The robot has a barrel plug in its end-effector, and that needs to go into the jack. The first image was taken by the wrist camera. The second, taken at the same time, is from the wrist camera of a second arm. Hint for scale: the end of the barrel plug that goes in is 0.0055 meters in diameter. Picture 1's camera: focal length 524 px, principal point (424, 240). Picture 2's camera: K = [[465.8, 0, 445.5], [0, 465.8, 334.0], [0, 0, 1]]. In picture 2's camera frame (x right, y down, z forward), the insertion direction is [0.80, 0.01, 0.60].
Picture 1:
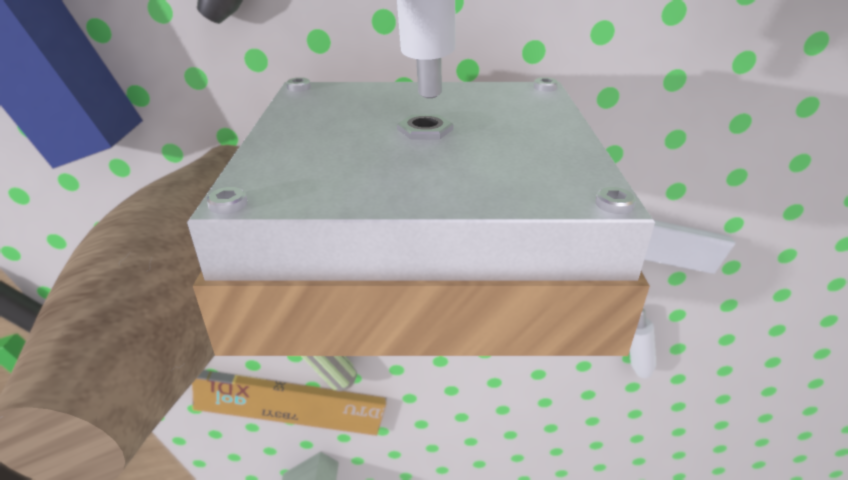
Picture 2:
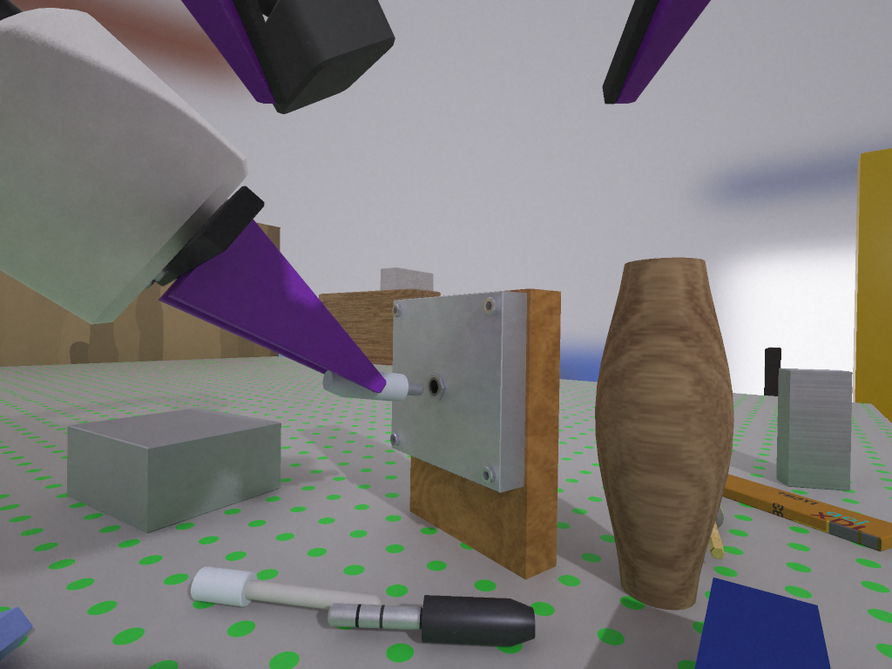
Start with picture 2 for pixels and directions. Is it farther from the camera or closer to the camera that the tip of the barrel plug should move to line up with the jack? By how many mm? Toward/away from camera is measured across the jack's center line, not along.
1.3 mm closer

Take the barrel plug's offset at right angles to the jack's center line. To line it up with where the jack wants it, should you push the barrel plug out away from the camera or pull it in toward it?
Pull in

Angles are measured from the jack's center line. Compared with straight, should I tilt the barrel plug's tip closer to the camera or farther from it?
Closer to the camera.

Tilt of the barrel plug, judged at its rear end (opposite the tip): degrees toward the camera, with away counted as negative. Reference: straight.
4°

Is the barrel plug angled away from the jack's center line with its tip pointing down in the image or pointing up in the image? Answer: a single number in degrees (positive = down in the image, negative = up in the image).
8

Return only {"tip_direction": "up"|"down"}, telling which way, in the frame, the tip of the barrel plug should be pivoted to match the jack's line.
{"tip_direction": "up"}

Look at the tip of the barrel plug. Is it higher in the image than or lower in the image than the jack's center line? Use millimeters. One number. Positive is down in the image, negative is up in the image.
1.0

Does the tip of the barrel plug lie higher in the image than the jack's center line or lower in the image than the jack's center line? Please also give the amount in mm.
1.0 mm lower
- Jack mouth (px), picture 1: (425, 122)
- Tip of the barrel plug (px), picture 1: (430, 94)
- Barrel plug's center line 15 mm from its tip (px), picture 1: (427, 29)
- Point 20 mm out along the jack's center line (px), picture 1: (425, 33)
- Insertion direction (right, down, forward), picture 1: [0.00, 0.83, 0.56]
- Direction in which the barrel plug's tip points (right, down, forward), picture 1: [0.05, 0.73, 0.68]
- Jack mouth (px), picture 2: (434, 386)
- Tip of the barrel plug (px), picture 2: (420, 390)
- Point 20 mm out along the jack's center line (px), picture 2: (395, 389)
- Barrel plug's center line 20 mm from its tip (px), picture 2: (382, 386)
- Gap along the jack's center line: 6.3 mm
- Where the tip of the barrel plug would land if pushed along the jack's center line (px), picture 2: (432, 389)
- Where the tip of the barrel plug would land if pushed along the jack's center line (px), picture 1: (430, 120)
